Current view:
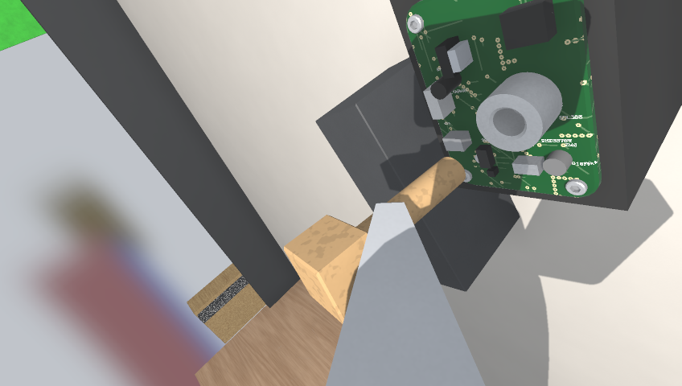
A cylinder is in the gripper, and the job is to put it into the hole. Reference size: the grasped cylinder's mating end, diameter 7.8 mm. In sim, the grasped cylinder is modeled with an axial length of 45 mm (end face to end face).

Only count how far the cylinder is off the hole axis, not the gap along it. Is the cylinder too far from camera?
Yes
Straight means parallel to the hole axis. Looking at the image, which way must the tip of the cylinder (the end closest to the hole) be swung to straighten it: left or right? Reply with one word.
left
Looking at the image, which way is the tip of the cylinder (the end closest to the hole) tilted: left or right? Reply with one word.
right
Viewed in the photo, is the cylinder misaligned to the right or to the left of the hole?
Left
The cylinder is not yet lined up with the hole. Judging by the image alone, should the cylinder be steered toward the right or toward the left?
Toward the right
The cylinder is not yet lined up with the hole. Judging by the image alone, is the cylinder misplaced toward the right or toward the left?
Toward the left
